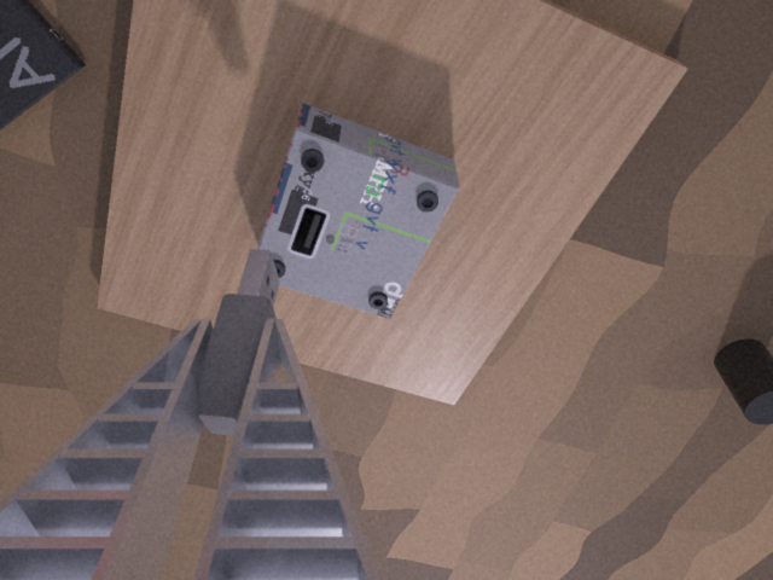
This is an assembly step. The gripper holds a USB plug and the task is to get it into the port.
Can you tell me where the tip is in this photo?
[265, 265]
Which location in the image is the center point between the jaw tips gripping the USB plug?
[243, 340]
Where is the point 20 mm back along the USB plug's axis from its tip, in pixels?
[244, 345]
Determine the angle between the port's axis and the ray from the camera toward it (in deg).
33
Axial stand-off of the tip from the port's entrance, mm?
12 mm
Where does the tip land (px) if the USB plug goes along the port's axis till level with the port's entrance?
[274, 235]
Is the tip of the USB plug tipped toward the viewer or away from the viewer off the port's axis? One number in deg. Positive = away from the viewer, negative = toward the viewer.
-20
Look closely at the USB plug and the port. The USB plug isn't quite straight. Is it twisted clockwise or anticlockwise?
anticlockwise
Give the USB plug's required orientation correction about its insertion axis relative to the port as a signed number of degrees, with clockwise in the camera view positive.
22°
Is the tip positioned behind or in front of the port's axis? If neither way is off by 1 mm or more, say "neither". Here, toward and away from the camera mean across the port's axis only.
Behind
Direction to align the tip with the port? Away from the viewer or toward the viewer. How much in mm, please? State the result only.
3 mm toward
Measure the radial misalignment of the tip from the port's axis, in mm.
8
